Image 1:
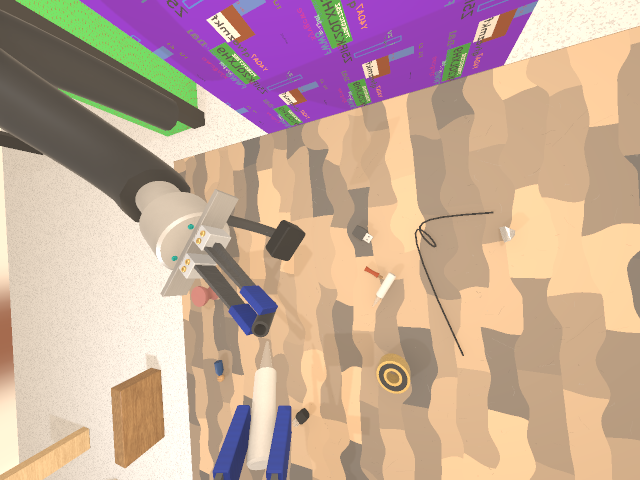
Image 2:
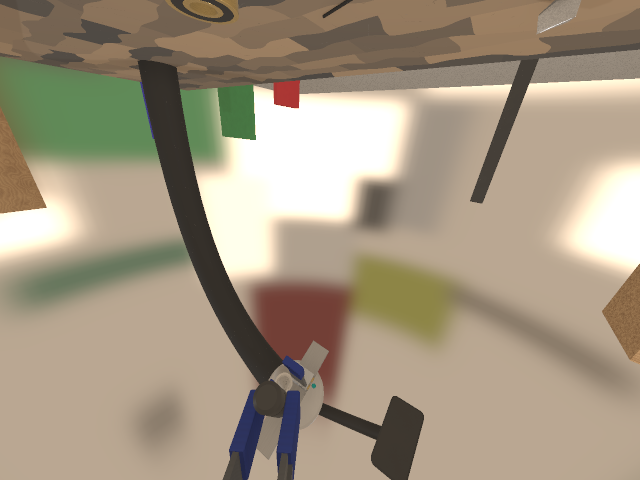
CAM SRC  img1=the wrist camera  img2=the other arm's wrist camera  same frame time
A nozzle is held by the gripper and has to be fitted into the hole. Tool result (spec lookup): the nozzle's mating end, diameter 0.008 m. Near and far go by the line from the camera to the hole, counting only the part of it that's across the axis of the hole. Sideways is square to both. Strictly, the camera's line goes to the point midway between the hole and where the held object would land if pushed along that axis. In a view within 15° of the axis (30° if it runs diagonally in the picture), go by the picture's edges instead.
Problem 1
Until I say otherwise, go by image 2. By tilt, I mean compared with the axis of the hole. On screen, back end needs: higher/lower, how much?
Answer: Lower, 17°
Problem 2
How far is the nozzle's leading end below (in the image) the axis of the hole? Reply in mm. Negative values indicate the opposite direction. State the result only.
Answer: -7
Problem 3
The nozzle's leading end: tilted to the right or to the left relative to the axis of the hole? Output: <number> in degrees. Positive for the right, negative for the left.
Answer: +12
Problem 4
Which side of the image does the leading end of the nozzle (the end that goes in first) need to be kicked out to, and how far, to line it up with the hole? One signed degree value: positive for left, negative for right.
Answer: 12°
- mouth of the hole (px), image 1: (260, 329)
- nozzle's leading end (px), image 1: (267, 341)
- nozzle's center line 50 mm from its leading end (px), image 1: (262, 436)
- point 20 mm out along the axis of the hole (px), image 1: (252, 348)
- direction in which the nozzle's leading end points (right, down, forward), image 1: [-0.15, -0.50, 0.85]
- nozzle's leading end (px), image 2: (285, 389)
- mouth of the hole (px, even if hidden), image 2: (279, 403)
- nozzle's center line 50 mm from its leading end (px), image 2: (282, 375)
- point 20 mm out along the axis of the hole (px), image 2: (284, 406)
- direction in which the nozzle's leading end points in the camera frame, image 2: [0.19, -0.38, -0.91]
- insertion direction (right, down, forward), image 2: [-0.02, -0.64, -0.77]
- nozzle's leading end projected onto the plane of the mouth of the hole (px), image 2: (283, 387)
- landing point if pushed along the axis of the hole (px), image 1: (270, 333)
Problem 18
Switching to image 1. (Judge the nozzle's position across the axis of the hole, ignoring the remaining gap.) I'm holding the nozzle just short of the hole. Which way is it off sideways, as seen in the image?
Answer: Right.
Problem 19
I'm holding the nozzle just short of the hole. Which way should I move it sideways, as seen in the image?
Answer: Left.
